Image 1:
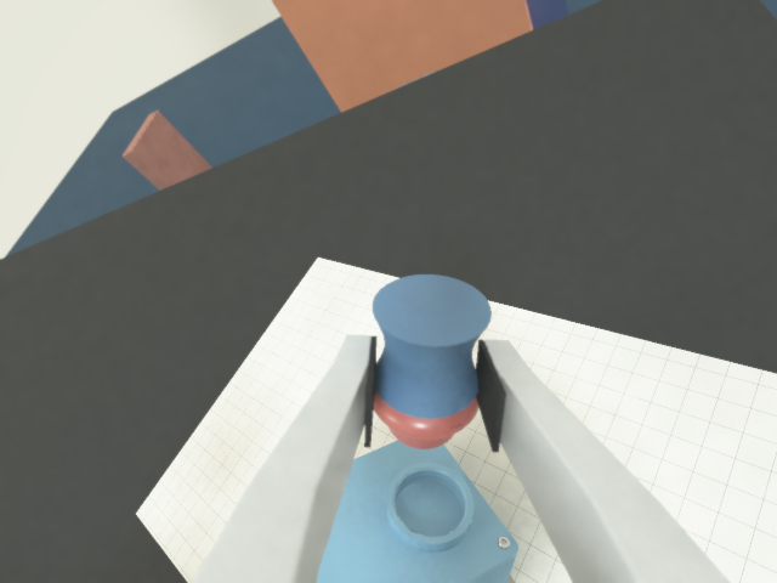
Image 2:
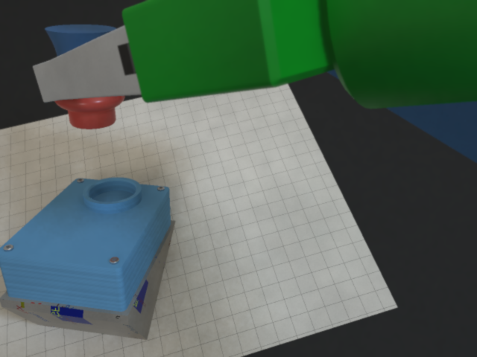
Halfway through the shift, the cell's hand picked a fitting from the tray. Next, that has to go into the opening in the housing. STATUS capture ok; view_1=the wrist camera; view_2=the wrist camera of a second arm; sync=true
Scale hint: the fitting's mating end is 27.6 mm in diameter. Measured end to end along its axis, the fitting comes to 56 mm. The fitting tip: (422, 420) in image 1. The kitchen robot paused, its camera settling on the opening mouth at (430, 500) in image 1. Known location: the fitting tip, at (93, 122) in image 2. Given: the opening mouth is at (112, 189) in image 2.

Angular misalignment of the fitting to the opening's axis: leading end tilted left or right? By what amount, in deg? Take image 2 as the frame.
0°
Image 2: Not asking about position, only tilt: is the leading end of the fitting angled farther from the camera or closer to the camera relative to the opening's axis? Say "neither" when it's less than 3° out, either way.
neither
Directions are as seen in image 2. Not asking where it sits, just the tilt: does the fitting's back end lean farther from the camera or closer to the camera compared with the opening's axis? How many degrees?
0°
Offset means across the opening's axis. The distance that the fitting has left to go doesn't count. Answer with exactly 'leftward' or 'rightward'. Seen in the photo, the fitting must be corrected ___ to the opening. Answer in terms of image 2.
rightward
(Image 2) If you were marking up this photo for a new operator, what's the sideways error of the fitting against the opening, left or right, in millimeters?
Left, 7 mm
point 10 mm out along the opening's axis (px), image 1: (431, 487)
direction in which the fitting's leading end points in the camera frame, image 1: [-0.01, 0.81, 0.58]
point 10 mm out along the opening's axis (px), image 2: (111, 176)
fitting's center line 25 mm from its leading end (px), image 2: (88, 82)
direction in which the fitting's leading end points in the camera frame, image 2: [-0.04, 0.89, 0.45]
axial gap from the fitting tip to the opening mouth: 50 mm
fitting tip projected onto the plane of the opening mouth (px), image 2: (102, 191)
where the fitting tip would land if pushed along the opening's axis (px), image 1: (416, 493)
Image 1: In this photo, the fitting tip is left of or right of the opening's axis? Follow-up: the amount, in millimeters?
7 mm left
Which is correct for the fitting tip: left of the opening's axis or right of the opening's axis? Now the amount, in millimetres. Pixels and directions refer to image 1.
7 mm left
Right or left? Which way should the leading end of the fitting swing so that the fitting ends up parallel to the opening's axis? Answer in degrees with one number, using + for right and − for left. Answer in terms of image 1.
0
